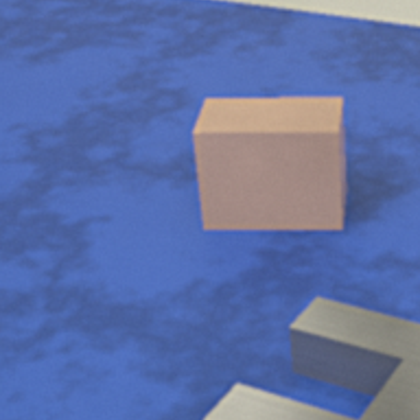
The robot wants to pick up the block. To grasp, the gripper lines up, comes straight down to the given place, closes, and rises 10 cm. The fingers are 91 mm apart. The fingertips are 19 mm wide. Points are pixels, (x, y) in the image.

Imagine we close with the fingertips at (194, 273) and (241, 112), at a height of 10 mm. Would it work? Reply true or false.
true
